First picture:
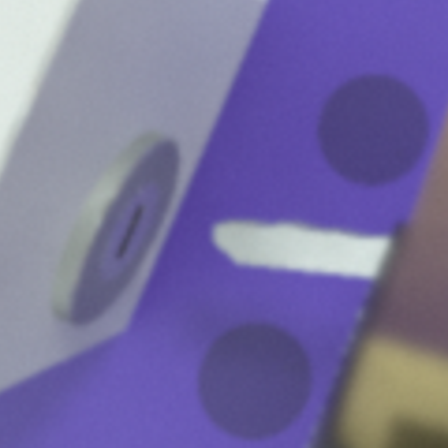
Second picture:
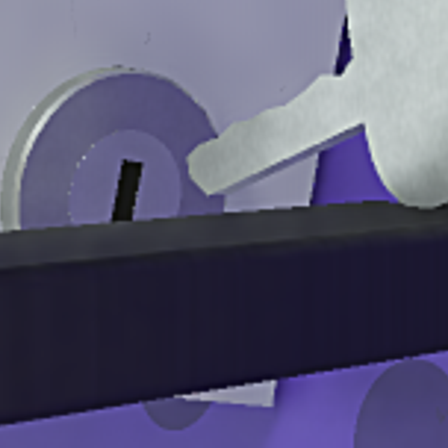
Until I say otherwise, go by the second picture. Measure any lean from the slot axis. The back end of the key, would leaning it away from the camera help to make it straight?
Yes
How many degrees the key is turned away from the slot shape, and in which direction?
11.5° counterclockwise
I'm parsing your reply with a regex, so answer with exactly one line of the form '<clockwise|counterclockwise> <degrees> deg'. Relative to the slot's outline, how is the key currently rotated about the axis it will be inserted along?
counterclockwise 11.5 deg
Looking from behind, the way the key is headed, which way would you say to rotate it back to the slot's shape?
Clockwise.
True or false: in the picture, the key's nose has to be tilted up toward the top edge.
True
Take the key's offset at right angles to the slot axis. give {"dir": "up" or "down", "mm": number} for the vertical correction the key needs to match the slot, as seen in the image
{"dir": "down", "mm": 3.9}
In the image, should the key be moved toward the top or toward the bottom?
Bottom
